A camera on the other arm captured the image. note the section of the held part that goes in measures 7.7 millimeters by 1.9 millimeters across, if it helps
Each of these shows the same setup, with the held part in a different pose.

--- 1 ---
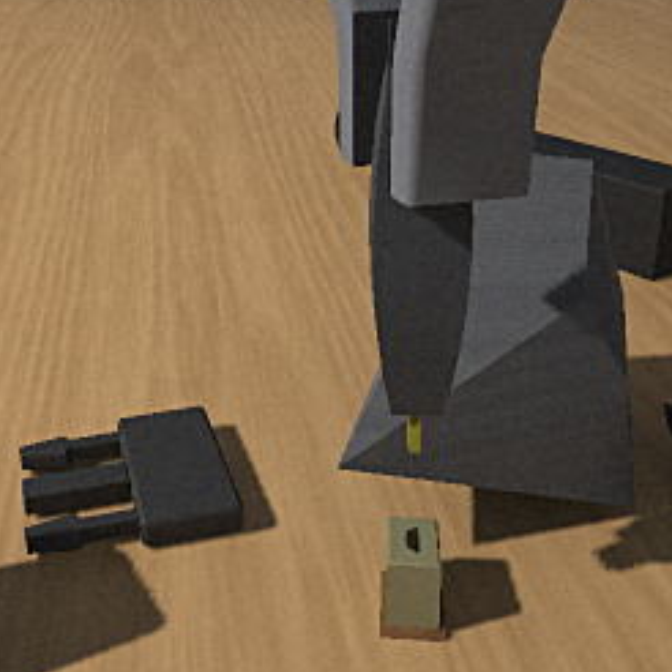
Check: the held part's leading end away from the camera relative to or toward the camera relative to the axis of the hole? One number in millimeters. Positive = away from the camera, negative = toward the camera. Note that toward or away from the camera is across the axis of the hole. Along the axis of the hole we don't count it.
-2
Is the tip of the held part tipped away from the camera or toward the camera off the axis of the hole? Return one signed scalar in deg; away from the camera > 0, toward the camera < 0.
-2
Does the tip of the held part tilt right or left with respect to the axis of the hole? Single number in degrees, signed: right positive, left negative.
0
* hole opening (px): [413, 539]
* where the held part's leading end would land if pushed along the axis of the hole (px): [410, 544]

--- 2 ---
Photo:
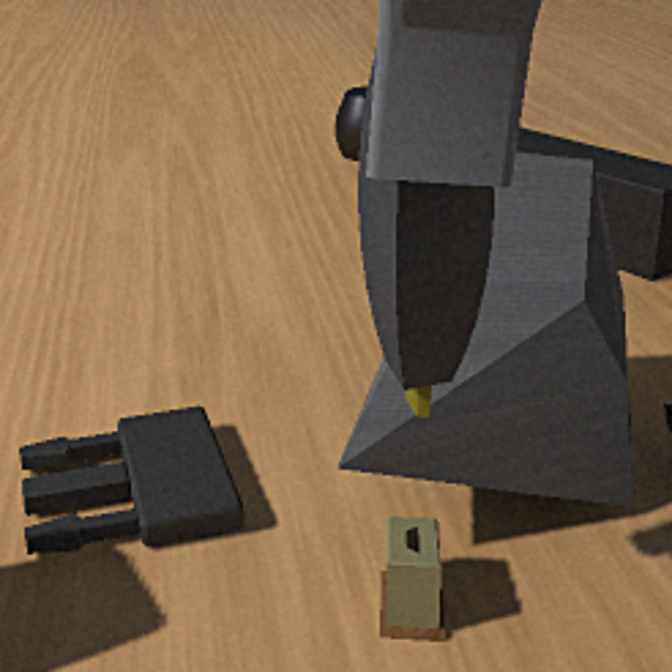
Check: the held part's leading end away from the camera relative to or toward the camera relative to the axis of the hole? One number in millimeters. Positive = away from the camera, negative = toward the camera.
0
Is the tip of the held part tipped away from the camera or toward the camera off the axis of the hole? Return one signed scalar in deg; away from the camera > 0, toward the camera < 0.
11
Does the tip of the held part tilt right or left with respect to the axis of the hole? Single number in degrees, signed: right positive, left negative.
0
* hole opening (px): [413, 539]
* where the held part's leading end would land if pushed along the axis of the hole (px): [412, 539]

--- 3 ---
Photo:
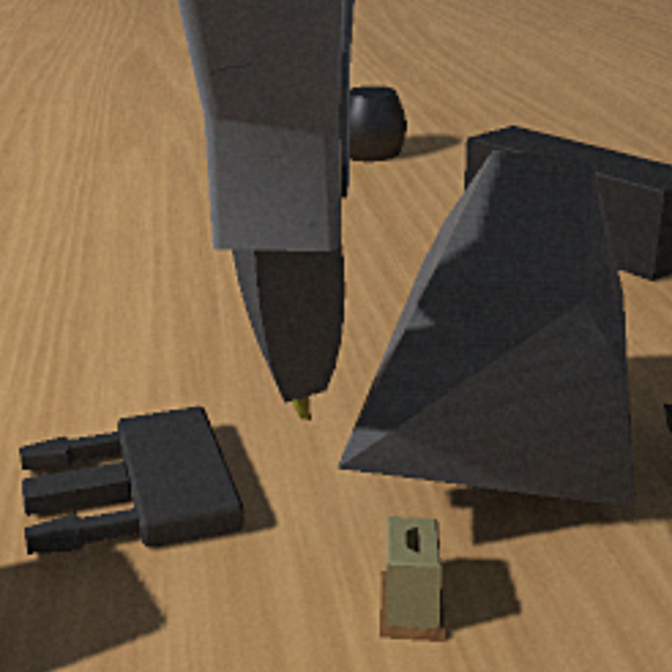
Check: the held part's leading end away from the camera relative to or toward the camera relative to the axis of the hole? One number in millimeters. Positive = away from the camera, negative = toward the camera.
18
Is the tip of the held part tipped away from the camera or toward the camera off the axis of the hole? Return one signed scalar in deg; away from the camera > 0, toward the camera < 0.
20
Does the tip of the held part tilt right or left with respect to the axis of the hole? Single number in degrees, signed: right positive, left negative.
2
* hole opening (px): [413, 539]
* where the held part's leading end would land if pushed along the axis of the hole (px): [301, 483]

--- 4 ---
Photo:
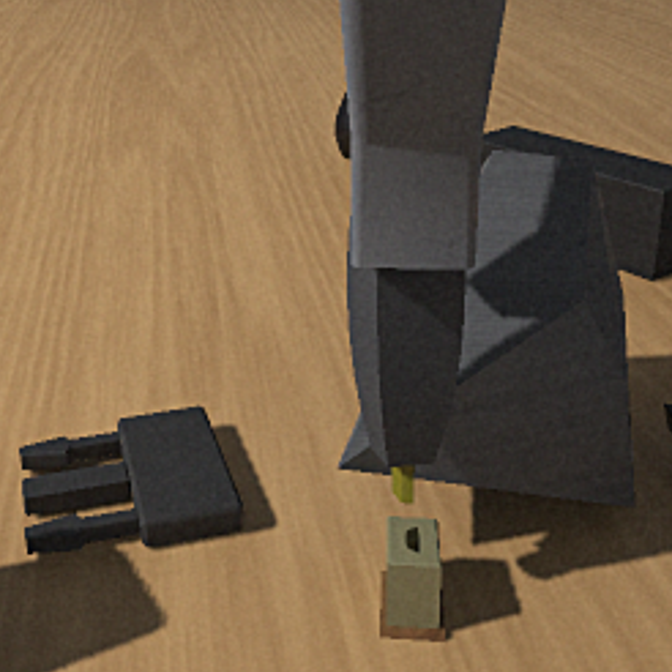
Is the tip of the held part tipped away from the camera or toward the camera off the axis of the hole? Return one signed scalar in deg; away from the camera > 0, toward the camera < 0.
-8
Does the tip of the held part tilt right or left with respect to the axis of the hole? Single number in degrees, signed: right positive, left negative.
1
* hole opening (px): [413, 539]
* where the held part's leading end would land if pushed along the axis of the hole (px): [400, 538]

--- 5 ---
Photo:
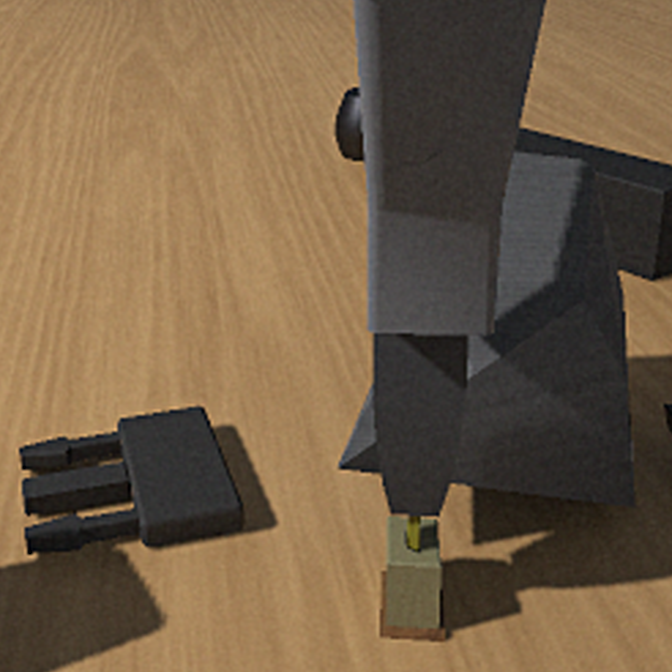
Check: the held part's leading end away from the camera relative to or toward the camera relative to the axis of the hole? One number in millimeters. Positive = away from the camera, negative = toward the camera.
0
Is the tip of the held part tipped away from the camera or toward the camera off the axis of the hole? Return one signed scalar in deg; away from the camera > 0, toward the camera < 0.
0
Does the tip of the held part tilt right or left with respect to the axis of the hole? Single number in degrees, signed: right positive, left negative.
0
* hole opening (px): [413, 539]
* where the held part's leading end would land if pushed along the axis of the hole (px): [413, 539]

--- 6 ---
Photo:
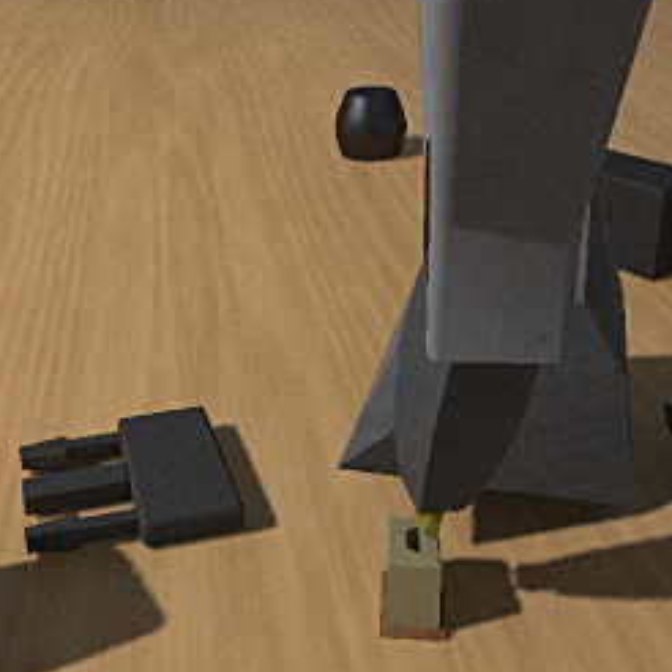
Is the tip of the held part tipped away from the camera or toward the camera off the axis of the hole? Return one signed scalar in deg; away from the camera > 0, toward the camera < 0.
13
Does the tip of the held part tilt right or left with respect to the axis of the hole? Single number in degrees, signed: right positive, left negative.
-9
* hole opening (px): [413, 539]
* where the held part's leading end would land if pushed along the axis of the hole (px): [423, 539]

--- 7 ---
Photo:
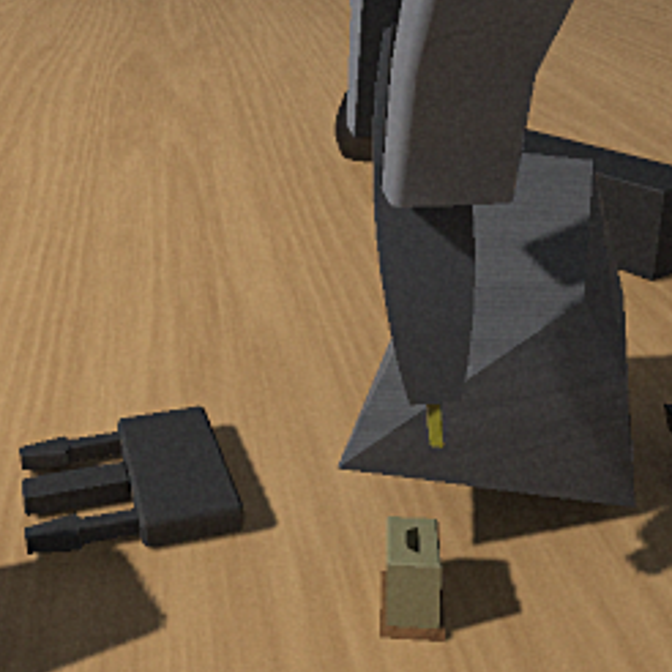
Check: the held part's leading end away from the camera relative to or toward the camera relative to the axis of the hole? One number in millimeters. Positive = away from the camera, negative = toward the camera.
-4
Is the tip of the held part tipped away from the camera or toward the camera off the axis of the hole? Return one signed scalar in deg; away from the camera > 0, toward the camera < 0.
-12
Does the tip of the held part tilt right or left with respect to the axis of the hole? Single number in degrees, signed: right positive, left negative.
5
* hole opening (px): [413, 539]
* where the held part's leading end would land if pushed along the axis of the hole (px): [431, 552]

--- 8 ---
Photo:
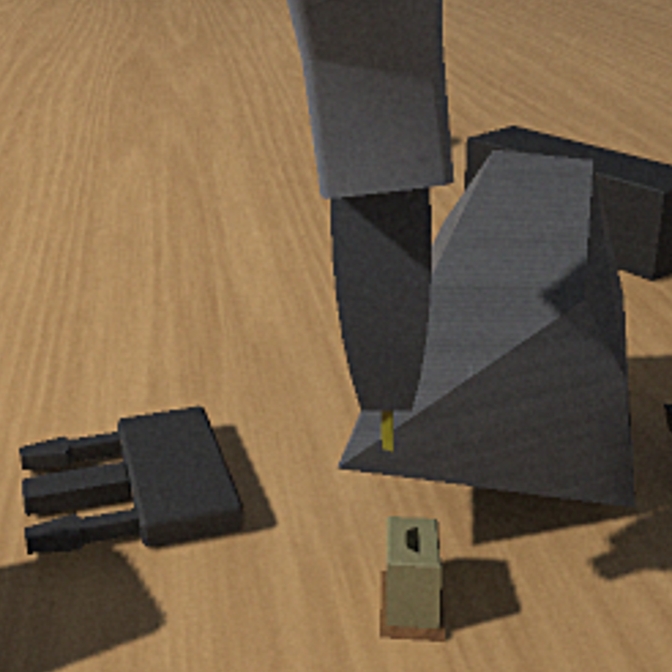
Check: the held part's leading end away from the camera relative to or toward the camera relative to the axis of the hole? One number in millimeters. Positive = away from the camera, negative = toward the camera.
-6
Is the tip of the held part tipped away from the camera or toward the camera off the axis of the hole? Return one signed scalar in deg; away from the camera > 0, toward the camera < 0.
-4
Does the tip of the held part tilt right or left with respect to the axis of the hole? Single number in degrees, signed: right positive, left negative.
2
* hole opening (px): [413, 539]
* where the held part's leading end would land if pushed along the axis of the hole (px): [386, 555]
